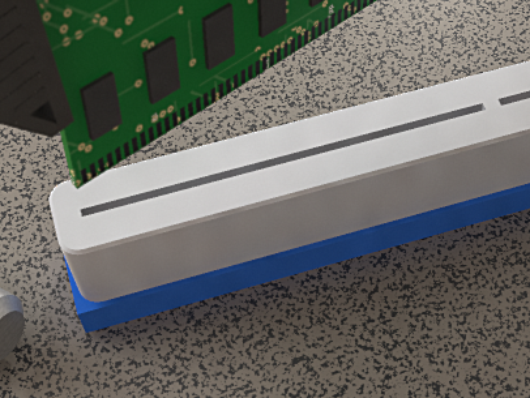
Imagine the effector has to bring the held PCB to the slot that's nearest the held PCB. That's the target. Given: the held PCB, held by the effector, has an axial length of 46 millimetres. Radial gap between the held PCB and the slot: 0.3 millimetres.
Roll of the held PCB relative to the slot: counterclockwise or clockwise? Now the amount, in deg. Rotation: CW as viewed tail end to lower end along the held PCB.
28 degrees counterclockwise
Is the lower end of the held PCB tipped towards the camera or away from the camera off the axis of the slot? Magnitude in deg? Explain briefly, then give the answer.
If it were straight, the held PCB would be seen about 43° from end-on
It's seen about 50° from end-on
Its tail end leans 50 - 43 = 7° away from the camera, so its lower end points towards the camera
Final answer: 7 degrees towards
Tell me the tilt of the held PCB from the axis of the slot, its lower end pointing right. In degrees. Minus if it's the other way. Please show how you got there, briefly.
Lower end at (262, 69)
10 mm back along its center line: (261, 30)
If it were straight, that would be at (258, 34)
The difference has a component of 3.5 px right
At about 5.03 px/mm, that's 3.5 / 5.03 = 0.7 mm
Its tail end leans asin(0.7 / 10) = 4° that way, so its lower end points left
Final answer: -4
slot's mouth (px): (288, 158)
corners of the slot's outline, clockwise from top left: (88, 207), (474, 105), (478, 111), (90, 214)
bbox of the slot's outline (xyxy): [88, 105, 478, 214]
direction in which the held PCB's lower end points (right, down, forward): [-0.04, 0.61, 0.79]
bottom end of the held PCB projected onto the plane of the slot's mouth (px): (273, 161)
